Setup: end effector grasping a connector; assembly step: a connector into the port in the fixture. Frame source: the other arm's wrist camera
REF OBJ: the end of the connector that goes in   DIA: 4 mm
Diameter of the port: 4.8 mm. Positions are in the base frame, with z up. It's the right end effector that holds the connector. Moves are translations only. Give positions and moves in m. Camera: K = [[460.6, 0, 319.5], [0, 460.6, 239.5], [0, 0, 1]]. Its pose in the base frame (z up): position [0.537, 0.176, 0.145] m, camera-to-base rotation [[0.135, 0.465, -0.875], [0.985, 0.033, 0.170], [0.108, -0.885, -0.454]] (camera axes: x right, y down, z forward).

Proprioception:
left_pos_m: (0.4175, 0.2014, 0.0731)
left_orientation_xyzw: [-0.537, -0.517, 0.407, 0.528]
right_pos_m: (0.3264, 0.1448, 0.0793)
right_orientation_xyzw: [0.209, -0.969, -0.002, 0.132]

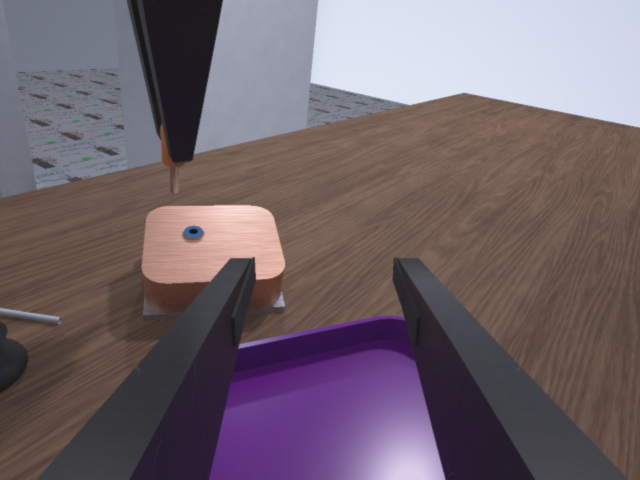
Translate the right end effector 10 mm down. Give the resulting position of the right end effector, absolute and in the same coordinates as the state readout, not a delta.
(0.3264, 0.1448, 0.0693)

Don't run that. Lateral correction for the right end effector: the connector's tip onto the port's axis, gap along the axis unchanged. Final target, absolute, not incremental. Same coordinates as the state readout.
(0.3251, 0.1533, 0.0794)

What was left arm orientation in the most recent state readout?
[-0.537, -0.517, 0.407, 0.528]
